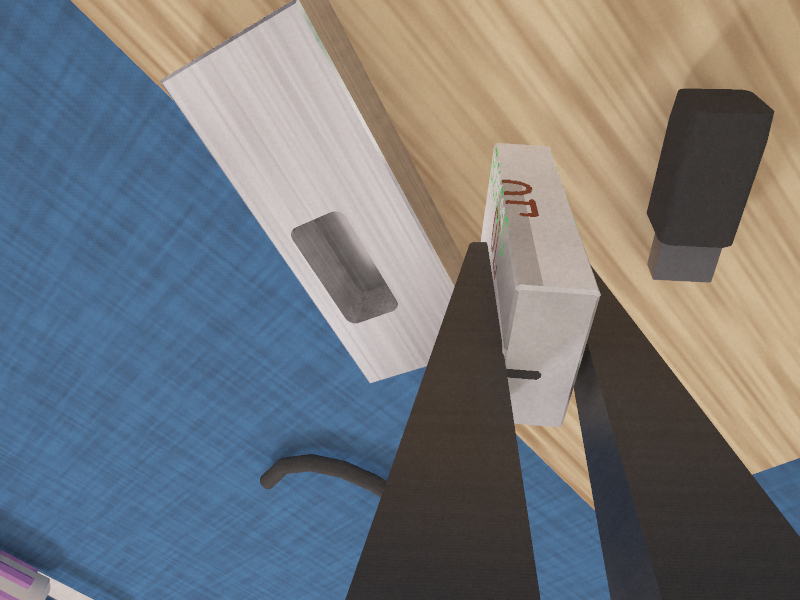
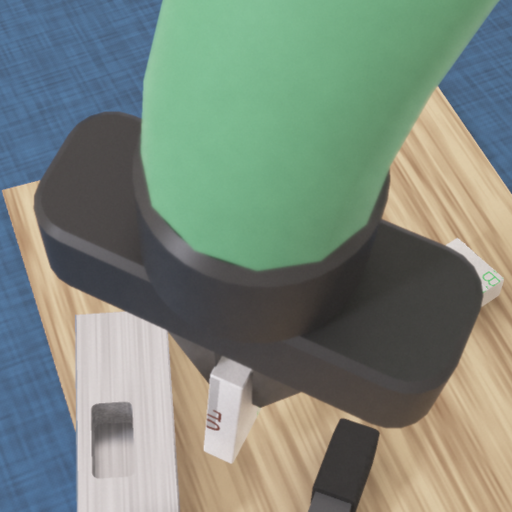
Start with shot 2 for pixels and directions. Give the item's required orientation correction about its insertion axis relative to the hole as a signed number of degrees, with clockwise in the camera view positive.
-30.1°

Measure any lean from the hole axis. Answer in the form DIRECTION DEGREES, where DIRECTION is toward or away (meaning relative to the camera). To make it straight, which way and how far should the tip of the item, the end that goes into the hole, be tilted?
toward 2.0

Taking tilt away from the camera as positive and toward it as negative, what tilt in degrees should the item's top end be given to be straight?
+2.0°

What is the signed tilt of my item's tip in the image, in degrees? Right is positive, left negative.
-3.0°

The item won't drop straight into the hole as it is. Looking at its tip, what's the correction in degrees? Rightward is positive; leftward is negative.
+3.0°

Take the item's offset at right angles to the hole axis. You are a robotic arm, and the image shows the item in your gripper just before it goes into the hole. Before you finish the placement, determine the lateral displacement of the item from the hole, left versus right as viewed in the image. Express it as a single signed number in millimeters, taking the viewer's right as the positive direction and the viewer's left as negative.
+44.2 mm

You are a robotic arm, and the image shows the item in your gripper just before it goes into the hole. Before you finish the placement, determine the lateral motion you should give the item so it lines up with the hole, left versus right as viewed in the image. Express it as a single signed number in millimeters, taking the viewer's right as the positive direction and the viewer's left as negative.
-44.2 mm

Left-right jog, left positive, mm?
44.2 mm

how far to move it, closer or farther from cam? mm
closer, 1.0 mm

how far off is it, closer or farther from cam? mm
farther, 1.0 mm

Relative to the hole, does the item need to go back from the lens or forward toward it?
Forward toward the lens, 1.0 mm.
